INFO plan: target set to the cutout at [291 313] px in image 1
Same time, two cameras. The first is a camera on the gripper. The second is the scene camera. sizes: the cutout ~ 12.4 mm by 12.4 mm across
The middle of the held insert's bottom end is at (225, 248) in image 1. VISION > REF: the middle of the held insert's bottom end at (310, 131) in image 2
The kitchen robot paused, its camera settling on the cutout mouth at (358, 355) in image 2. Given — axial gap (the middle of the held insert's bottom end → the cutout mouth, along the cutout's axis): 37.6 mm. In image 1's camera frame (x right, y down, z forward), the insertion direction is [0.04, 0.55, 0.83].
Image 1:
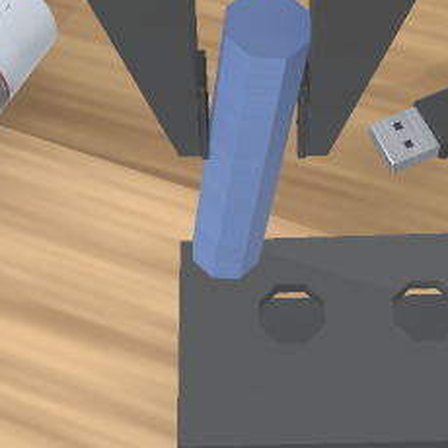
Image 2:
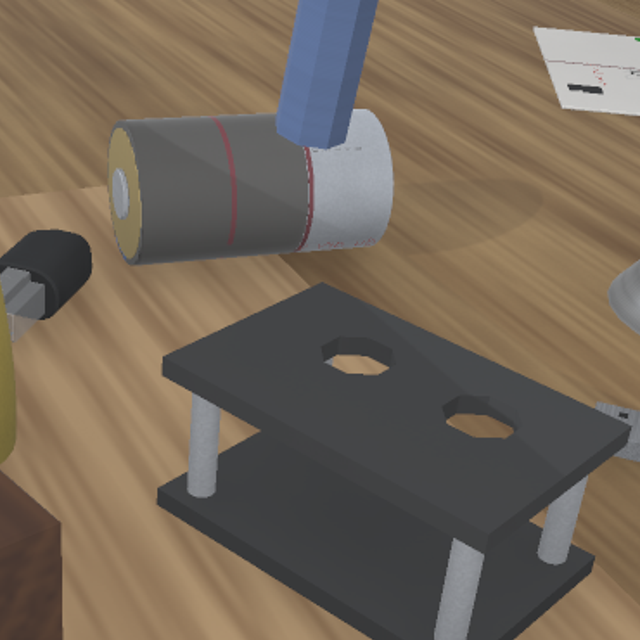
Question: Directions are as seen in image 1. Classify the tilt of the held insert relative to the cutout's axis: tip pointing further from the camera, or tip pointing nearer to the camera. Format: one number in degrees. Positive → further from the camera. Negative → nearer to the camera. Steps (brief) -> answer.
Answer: If it were straight, the held insert would be seen about 28° from end-on
It's seen about 28° from end-on
Its tail end leans 28 - 28 = 0°
=> 0
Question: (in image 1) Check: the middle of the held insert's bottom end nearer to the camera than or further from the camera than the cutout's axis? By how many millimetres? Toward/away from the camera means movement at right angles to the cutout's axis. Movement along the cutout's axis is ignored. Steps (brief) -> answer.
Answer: Image 1: tip at (225, 248), cutout at (291, 313)
Image 2: tip at (310, 131), cutout at (358, 355)
Let g be the gap along the axis, d the offset away from image 1's camera, and s the offset to the right in image 1
s ≈ -10.9 mm
In image 1 it looks 10.6 mm out along the axis: 0.42 g + 0.9 d + 0.05 s = 10.6
In image 2 it looks 33.4 mm out along the axis: 0.87 g + 0.42 d - 0.26 s = 33.4
Solving: g = 37.6 mm, d = -5.2 mm
=> nearer, 5.2 mm
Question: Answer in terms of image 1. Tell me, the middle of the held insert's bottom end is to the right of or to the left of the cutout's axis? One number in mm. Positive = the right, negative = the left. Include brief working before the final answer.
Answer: Tip at (225, 248), cutout at (291, 313)
Gap along the axis ≈ 37.6 mm
Pushed straight in, it lands at (235, 342)
Its miss has a component of 57.9 px to the left
Scale that way ≈ 5.31 px/mm
Offset = 57.9 / 5.31 = 10.9 mm
=> -10.9
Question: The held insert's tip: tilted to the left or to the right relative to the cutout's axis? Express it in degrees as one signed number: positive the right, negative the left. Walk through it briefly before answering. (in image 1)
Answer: Tip at (225, 248)
50 mm back along its center line: (258, 74)
If it were straight, that would be at (206, 71)
The difference has a component of 51.4 px to the right
At about 7.55 px/mm, that's 51.4 / 7.55 = 6.8 mm
Its tail end leans asin(6.8 / 50) = 8° that way, so its tip points to the left
=> -8
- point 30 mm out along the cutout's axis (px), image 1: (290, 238)
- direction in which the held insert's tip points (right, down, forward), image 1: [-0.09, 0.54, 0.83]
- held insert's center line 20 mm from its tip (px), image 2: (336, 6)
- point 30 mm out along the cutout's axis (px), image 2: (380, 190)
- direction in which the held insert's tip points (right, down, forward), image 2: [-0.18, 0.75, 0.64]
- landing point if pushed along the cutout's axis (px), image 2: (289, 342)
